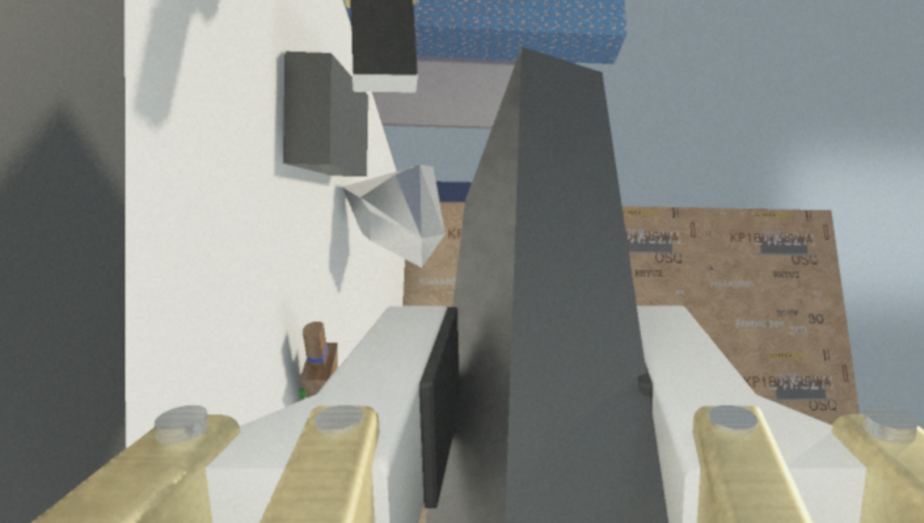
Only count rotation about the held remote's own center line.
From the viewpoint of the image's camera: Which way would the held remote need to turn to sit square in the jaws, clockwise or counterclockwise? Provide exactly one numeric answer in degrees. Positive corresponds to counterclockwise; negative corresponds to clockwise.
19
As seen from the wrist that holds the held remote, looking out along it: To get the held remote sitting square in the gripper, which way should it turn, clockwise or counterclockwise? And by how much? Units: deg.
19° counterclockwise
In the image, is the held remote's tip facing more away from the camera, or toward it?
Away
